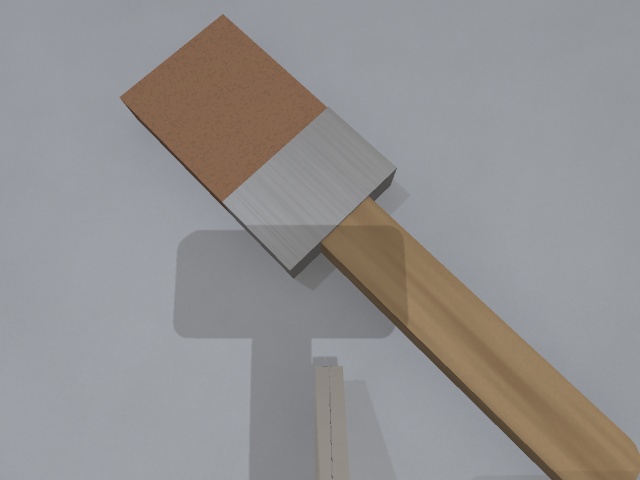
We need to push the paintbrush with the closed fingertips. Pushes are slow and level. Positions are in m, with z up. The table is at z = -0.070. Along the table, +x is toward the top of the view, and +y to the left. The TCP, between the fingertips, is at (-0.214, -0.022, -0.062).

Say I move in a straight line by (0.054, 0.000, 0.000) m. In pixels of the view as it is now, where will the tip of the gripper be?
(327, 181)

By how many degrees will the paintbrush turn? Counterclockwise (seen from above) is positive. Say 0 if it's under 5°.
0

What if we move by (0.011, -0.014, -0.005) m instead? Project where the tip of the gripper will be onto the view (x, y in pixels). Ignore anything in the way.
(380, 339)
